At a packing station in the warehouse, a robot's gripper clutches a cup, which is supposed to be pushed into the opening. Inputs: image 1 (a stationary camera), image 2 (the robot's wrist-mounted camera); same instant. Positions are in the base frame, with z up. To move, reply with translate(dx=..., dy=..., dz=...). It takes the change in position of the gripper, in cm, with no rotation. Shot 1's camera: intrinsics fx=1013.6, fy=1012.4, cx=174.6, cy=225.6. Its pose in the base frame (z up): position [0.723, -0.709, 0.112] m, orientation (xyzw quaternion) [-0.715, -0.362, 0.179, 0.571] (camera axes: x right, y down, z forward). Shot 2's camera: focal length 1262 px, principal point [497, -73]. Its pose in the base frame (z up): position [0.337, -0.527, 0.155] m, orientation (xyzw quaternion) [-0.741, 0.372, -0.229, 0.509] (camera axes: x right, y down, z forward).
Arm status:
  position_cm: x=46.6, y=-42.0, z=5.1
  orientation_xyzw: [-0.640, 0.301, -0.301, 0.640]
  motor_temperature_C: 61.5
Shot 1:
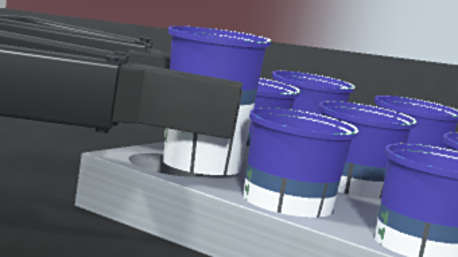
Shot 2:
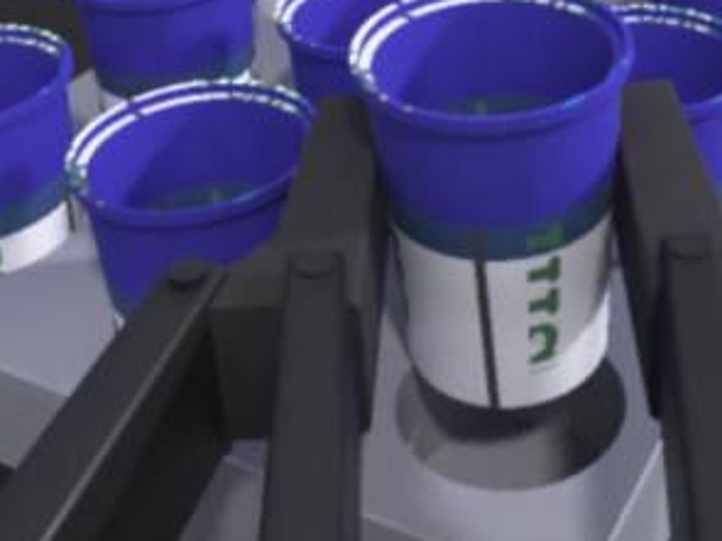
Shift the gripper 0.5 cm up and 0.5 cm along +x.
translate(dx=0.5, dy=0.0, dz=0.5)
